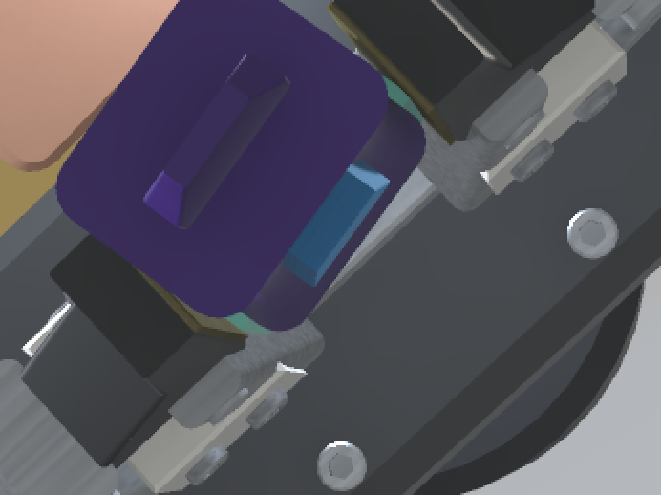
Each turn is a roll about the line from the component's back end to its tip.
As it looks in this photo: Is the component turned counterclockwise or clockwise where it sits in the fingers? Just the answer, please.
counterclockwise

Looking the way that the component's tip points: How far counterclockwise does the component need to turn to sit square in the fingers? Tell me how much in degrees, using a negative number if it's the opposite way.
11

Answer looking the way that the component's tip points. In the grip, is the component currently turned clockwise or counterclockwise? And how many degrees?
clockwise, 11°
